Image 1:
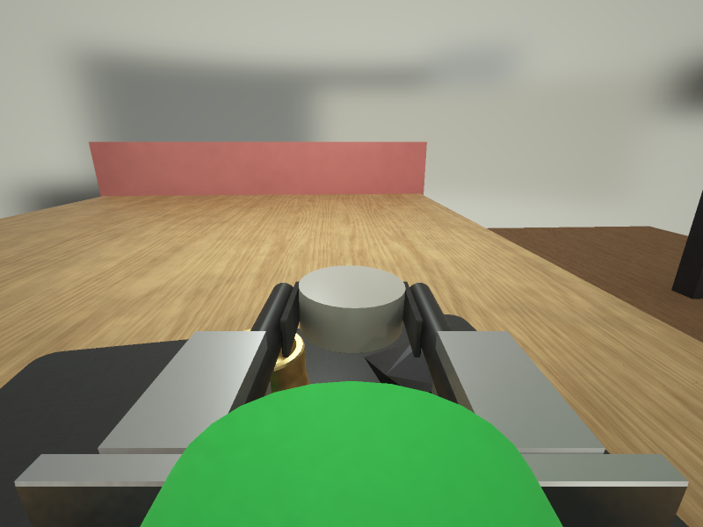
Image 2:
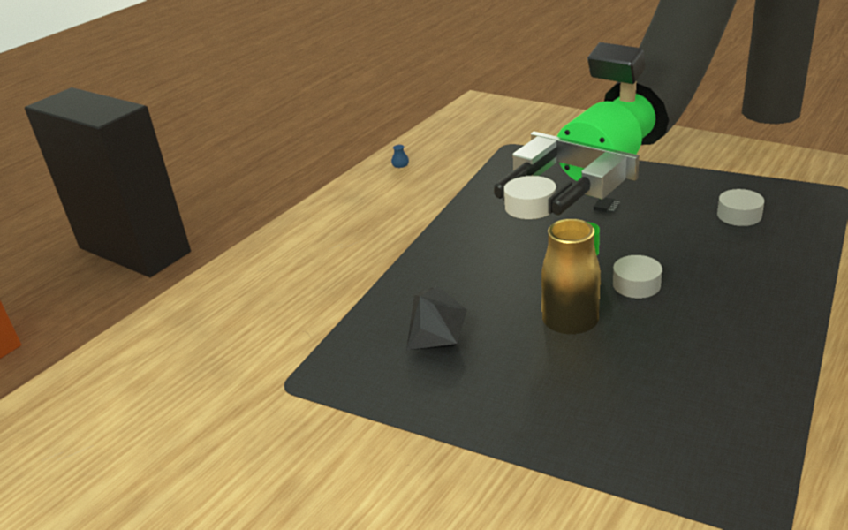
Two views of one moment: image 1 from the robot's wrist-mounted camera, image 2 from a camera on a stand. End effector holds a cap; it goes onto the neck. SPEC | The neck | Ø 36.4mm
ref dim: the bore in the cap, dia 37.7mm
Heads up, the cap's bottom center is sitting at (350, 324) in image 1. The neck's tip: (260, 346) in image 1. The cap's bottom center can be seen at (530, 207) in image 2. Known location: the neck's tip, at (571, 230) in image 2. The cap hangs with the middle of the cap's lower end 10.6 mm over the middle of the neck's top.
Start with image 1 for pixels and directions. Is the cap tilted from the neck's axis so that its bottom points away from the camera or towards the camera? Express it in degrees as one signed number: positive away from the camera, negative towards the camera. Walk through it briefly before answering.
Bottom at (350, 324)
10 mm back along its center line: (351, 302)
If it were straight, that would be at (350, 302)
The difference has a component of 0.3 px towards the camera
At about 1.1 px/mm, that's 0.3 / 1.1 = 0.3 mm
Its top leans asin(0.3 / 10) = 2° that way, so its bottom points away from the camera
Final answer: 2
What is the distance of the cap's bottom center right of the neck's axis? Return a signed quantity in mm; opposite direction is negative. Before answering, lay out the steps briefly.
Bottom at (350, 324), neck at (260, 346)
Gap along the axis ≈ 10.6 mm
Pushed straight on, it lands at (350, 346)
Its miss has a component of 90.2 px right
Scale that way ≈ 2.41 px/mm
Offset = 90.2 / 2.41 = 37.4 mm
Final answer: 37.4
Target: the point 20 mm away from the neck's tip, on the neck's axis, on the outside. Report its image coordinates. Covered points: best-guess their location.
(256, 303)
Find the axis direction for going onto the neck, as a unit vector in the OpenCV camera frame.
[0.00, 0.95, 0.32]
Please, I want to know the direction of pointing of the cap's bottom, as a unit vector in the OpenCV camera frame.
[-0.03, 0.94, 0.34]
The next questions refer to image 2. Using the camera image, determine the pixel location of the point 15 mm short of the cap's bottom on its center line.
(530, 190)
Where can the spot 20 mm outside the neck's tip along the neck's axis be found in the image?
(571, 208)
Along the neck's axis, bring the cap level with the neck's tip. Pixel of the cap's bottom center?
(530, 218)
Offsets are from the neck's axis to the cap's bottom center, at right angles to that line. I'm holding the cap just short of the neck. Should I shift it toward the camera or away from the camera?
I should shift it toward the camera.
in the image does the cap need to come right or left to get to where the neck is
right
